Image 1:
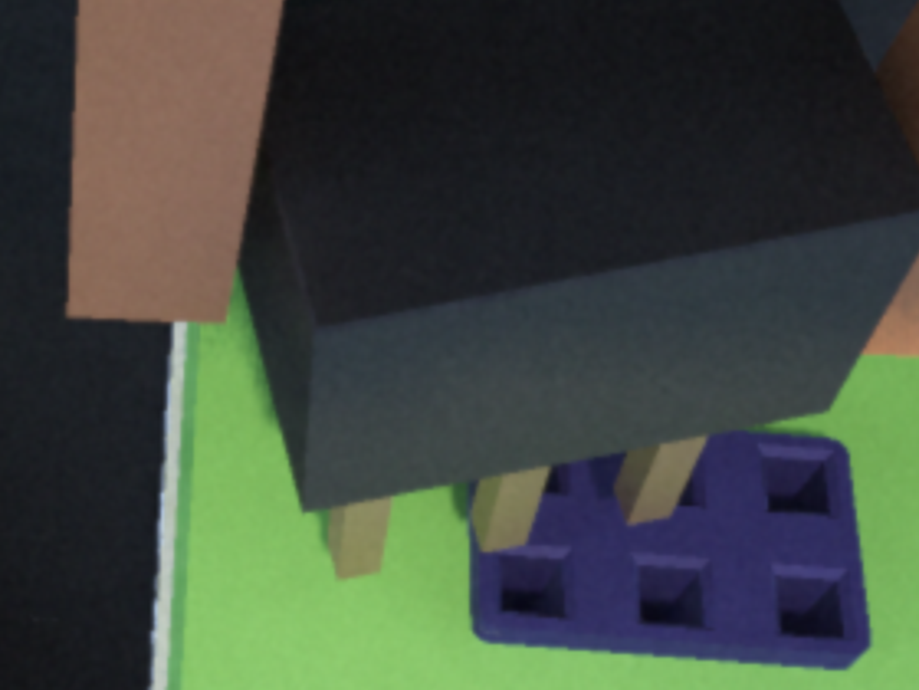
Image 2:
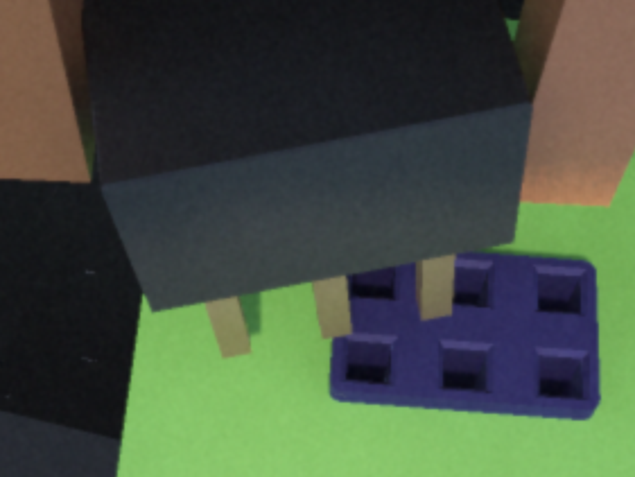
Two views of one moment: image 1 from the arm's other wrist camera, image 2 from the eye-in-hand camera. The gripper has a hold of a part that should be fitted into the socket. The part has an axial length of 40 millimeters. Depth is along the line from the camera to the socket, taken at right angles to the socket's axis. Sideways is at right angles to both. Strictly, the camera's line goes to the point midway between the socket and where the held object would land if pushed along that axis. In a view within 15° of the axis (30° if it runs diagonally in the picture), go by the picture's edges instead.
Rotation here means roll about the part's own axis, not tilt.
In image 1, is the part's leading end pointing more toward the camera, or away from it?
Away
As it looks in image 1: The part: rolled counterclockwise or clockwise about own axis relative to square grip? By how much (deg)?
Counterclockwise, 11°
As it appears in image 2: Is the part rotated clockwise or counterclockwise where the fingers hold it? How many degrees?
Counterclockwise, 11°
